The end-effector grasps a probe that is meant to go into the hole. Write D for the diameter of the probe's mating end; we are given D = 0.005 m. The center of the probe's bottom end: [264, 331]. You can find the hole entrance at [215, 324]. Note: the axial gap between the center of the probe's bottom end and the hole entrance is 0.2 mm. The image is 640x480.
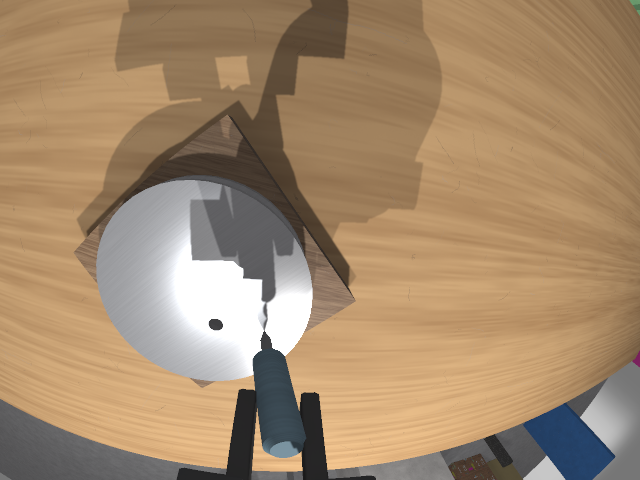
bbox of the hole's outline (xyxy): [208, 318, 223, 330]
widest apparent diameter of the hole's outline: 15 px
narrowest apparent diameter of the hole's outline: 12 px
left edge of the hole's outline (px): [208, 323]
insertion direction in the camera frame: [-0.15, -0.31, 0.94]
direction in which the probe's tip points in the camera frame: [-0.24, -0.27, 0.93]
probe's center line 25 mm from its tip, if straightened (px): [264, 367]
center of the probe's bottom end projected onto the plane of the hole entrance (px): [264, 331]
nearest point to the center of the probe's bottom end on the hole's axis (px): [215, 324]

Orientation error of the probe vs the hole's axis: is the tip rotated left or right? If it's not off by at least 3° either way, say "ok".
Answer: left

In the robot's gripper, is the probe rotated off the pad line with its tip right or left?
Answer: left

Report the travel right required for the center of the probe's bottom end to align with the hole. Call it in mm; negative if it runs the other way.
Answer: -23.3

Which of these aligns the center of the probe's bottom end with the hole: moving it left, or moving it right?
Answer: left

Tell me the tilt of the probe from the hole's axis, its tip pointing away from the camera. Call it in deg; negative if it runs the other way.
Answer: 3

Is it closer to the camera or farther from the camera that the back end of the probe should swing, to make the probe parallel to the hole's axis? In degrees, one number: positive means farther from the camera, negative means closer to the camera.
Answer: 3
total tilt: 6°
